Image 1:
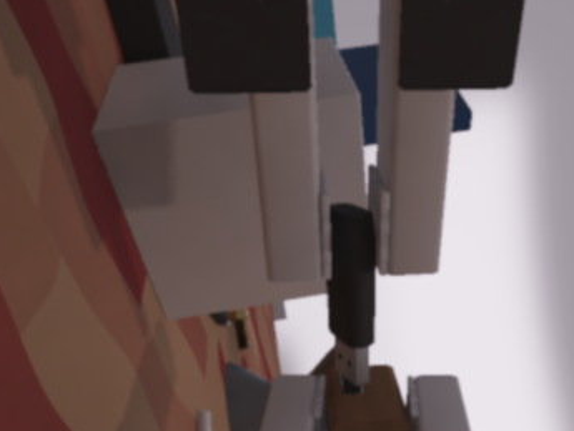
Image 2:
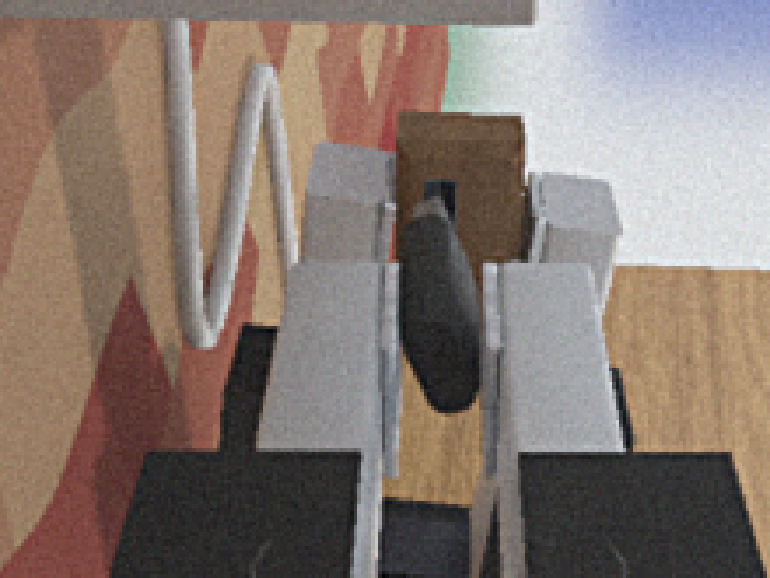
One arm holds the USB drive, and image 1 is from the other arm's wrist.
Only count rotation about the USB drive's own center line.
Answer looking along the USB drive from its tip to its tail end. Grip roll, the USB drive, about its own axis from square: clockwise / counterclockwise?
clockwise
